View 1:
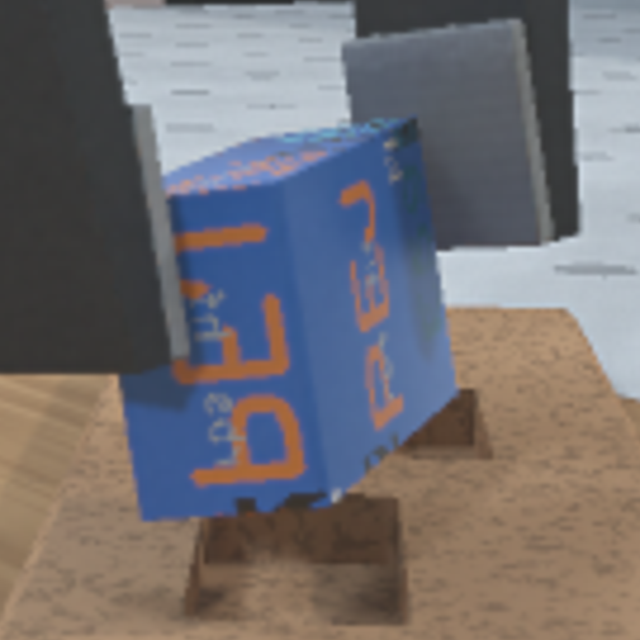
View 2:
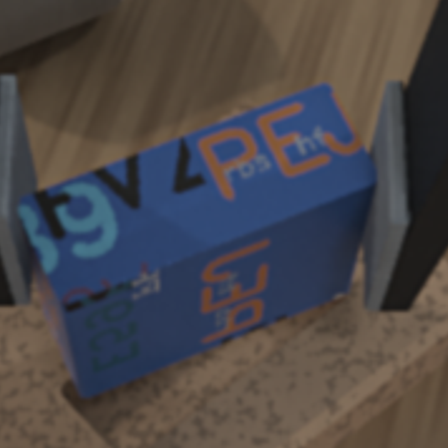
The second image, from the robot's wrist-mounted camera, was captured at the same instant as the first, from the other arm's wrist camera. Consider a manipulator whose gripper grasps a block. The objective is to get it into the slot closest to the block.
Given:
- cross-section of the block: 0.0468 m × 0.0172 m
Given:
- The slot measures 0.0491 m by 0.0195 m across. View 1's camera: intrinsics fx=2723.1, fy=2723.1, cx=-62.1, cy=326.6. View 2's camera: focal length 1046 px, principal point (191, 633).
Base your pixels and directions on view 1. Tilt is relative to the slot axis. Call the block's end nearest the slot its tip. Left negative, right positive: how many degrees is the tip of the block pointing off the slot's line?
9.5°
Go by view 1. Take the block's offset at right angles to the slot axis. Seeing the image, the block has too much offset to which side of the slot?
The right
